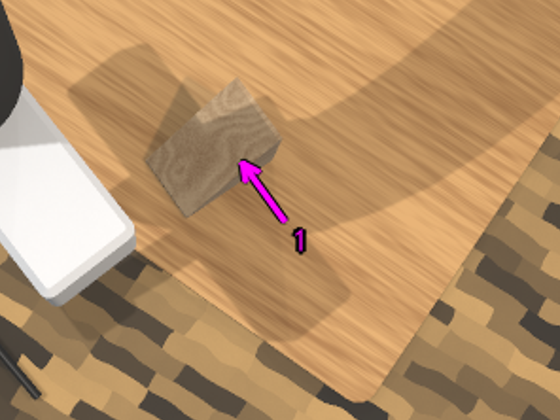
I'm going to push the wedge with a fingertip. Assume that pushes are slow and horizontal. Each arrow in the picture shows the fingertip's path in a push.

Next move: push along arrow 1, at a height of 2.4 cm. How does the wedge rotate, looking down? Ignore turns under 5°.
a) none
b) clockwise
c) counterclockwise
a
